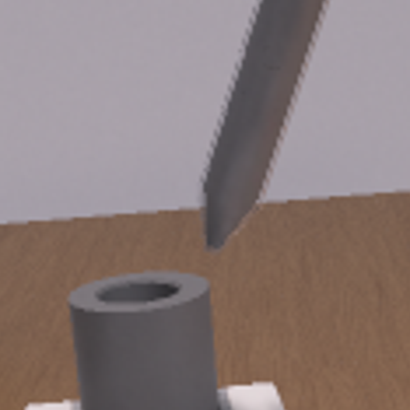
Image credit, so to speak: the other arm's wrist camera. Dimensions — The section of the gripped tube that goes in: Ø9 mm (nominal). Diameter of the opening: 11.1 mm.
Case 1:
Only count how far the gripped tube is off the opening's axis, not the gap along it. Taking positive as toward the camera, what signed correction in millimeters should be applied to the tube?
+5.9 mm
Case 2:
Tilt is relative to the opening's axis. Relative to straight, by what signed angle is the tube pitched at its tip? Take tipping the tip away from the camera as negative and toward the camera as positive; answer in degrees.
-5°
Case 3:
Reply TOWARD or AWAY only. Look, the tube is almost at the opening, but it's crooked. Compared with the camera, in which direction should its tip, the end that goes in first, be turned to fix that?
TOWARD
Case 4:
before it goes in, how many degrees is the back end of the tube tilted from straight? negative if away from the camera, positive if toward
+5°
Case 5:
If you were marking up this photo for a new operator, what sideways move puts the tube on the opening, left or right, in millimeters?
Left, 10.4 mm
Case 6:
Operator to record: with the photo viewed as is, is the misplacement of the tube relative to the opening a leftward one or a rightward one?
Rightward
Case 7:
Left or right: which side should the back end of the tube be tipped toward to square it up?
Left
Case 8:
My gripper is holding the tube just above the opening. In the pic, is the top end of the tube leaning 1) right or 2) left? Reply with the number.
1
